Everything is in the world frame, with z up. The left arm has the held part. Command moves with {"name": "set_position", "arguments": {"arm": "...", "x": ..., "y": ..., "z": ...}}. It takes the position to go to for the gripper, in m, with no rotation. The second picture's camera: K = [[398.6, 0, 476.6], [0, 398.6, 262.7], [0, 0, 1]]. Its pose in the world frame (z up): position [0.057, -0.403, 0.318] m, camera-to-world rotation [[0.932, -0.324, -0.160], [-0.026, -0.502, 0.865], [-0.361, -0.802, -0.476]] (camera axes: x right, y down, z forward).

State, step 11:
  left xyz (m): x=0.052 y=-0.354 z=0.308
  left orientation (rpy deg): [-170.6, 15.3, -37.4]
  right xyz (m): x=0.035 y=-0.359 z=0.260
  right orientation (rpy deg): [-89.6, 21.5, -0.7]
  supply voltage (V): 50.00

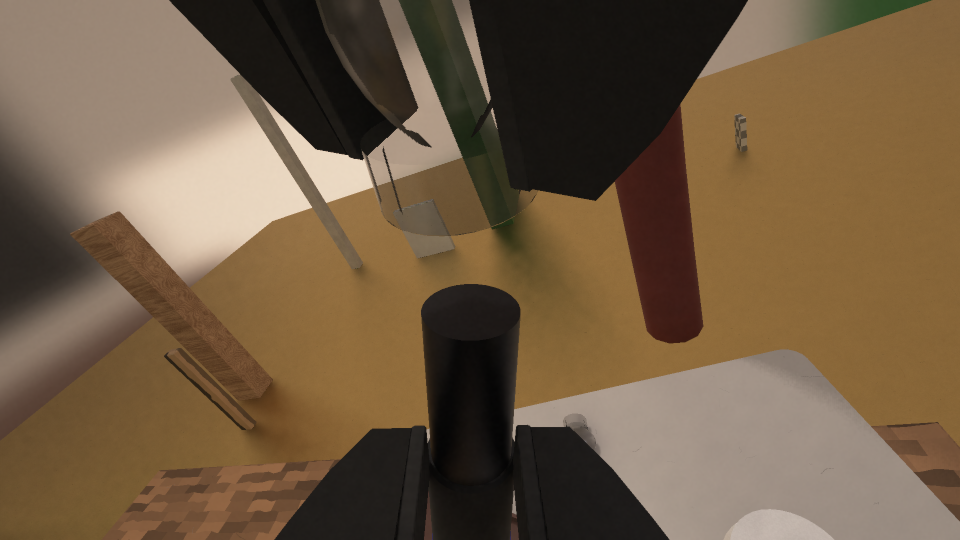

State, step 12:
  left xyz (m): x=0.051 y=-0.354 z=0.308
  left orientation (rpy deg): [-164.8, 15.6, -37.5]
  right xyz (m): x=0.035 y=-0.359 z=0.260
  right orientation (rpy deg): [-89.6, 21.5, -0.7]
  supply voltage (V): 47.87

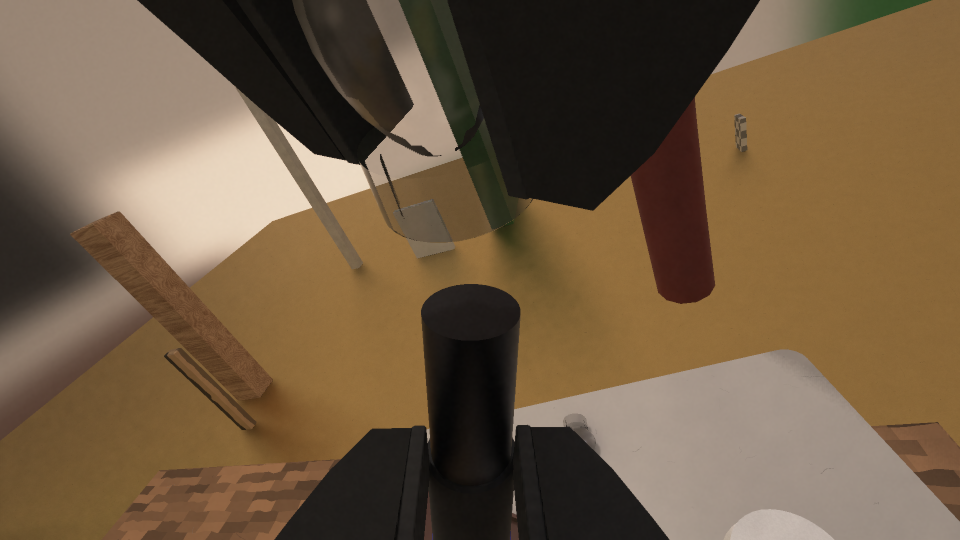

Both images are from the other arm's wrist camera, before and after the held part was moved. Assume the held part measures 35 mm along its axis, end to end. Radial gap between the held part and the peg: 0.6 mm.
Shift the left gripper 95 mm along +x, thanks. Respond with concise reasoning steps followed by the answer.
Now at x=0.051 y=-0.354 z=0.308
Move by x=0.095 y=0.000 z=0.000
x: 0.051 + 0.095 = 0.146
y: -0.354 + 0.000 = -0.354
z: 0.308 + 0.000 = 0.308
So: {"name": "set_position", "arguments": {"arm": "left", "x": 0.146, "y": -0.354, "z": 0.308}}
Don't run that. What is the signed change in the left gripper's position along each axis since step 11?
x=-0.001 y=0.000 z=0.000
